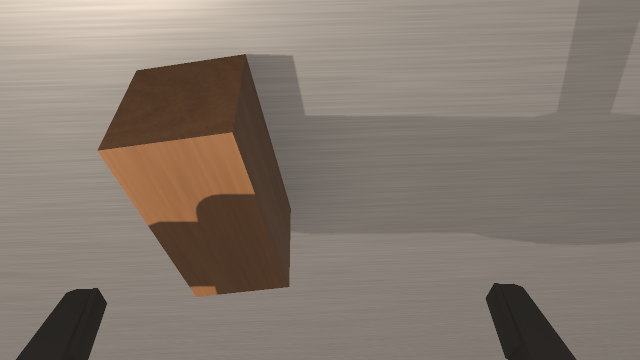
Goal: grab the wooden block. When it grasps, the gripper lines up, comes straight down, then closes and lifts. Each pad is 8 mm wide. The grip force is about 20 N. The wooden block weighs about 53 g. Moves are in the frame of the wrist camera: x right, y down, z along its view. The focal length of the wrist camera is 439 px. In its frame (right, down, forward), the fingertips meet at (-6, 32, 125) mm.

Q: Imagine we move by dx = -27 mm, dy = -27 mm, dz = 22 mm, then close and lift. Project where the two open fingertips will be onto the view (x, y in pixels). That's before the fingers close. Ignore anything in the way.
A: (54, 197) and (386, 196)

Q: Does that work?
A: Yes

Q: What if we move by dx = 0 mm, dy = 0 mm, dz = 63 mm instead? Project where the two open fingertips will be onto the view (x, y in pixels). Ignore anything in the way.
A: (177, 255) and (433, 253)
